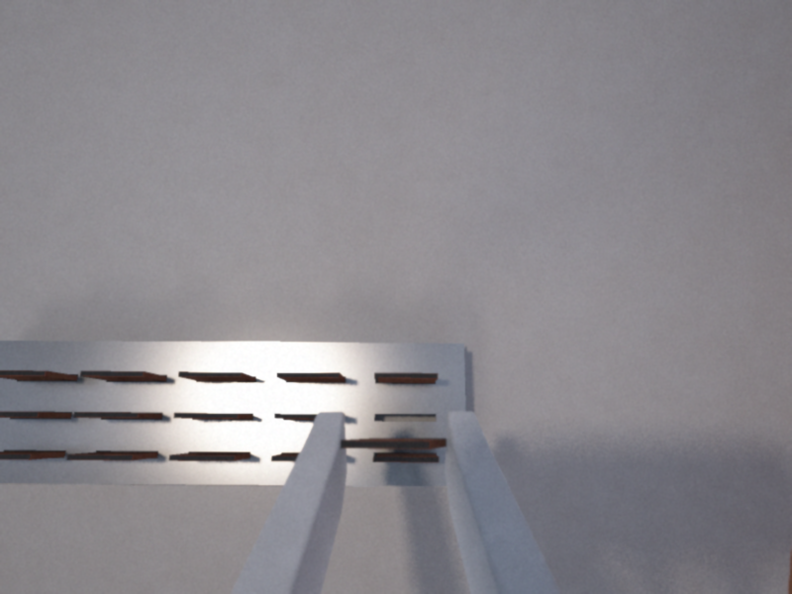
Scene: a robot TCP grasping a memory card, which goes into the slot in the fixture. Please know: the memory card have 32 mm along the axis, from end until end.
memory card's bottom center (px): (415, 441)
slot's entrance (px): (405, 417)
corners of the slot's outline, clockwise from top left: (374, 413), (435, 414), (436, 421), (374, 421)
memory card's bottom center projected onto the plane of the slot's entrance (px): (410, 438)
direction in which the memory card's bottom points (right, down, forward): [0.28, 0.24, 0.93]
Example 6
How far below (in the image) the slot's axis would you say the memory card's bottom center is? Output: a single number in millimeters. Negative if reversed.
8.0
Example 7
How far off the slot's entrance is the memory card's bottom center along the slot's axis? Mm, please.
Can't tell exactly when looking along the axis: roughly 36 to 58 mm. A look from the side would help.
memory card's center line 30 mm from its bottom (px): (385, 444)
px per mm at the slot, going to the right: 2.5
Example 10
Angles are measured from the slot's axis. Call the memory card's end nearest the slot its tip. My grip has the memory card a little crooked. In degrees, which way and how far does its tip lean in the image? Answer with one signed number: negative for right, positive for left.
-16.5°
